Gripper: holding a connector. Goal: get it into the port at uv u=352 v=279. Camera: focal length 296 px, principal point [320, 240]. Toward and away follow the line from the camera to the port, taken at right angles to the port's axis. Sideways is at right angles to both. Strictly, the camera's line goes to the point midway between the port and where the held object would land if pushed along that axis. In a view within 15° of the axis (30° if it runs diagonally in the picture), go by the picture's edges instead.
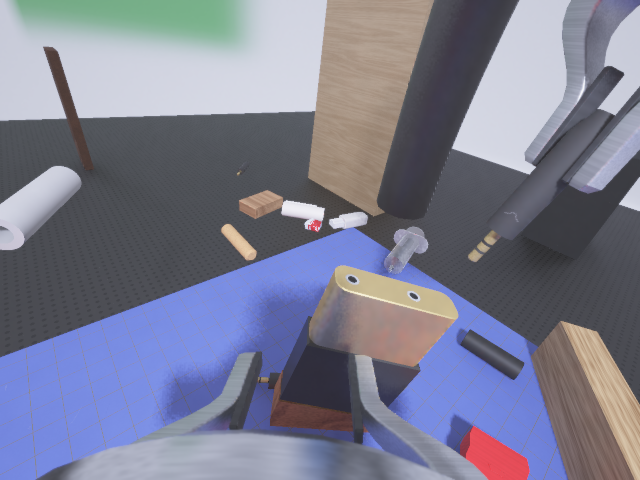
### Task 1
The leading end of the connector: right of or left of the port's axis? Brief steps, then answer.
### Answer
Tip at [471, 259], port at [352, 279]
Gap along the axis ≈ 28.8 mm
Pushed straight in, it lands at [429, 312]
Its miss has a component of 82.7 px right
Scale that way ≈ 2.54 px/mm
Offset = 82.7 / 2.54 = 32.6 mm
=> right
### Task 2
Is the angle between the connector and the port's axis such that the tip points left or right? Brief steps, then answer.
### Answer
Tip at [471, 259]
50 mm back along its center line: [598, 127]
If it were straight, that would be at [581, 119]
The difference has a component of 18.5 px right
At about 4.28 px/mm, that's 18.5 / 4.28 = 4.3 mm
Its back end leans asin(4.3 / 50) = 5° that way, so its tip points left
=> left
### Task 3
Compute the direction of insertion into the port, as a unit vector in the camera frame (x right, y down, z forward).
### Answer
[-0.32, 0.79, 0.52]
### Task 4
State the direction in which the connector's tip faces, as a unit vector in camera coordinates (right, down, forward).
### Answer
[-0.38, 0.73, 0.56]
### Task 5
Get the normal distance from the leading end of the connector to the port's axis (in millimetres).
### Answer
34.3 mm
